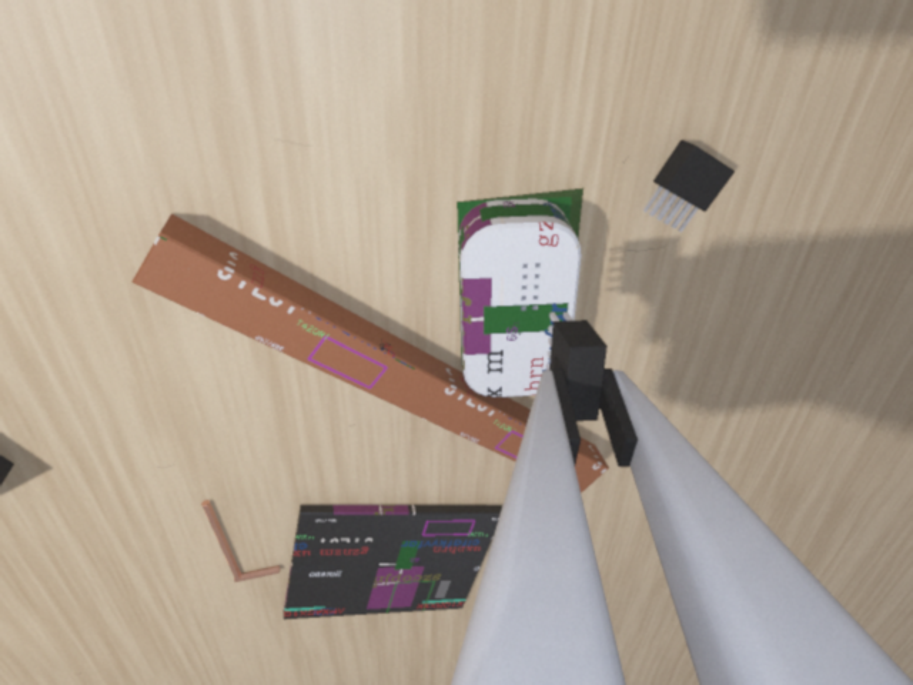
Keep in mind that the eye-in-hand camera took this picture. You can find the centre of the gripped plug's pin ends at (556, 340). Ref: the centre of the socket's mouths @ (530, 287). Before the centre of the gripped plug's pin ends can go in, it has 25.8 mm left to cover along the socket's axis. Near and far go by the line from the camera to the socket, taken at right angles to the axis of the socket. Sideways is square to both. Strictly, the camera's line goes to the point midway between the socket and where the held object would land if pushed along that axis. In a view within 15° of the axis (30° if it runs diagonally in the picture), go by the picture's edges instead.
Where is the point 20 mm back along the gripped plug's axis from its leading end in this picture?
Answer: (580, 378)
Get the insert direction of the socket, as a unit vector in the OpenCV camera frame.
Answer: [-0.02, -0.56, 0.83]
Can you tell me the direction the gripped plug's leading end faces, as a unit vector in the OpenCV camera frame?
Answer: [-0.08, -0.42, 0.90]
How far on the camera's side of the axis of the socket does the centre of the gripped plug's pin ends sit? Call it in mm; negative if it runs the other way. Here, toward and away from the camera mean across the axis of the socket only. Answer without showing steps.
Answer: -2.2
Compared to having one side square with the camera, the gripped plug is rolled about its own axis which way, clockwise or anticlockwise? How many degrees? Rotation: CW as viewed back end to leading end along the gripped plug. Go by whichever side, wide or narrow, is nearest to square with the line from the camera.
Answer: Clockwise, 32°
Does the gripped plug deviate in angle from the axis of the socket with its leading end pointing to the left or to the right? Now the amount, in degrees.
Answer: Left, 6°
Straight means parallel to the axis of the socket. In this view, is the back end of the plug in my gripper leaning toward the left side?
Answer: No
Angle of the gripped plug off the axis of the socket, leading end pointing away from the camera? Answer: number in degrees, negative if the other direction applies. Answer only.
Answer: 7
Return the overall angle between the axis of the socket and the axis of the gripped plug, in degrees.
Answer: 9°
